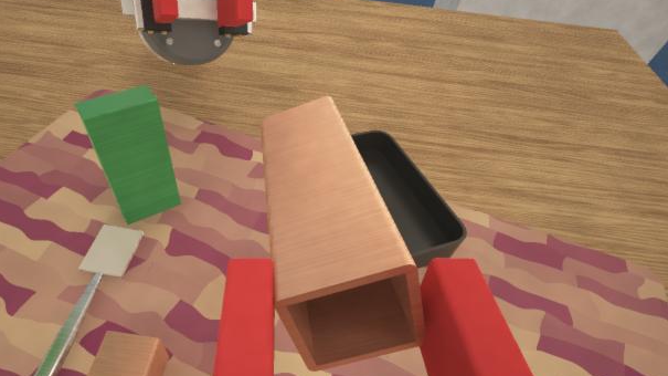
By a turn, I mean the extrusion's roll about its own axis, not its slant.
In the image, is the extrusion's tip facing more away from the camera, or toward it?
away

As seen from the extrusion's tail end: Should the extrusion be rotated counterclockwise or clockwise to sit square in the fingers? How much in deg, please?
18° clockwise

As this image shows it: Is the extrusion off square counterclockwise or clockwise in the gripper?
counterclockwise

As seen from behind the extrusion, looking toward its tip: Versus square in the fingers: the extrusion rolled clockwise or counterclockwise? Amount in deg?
18° counterclockwise
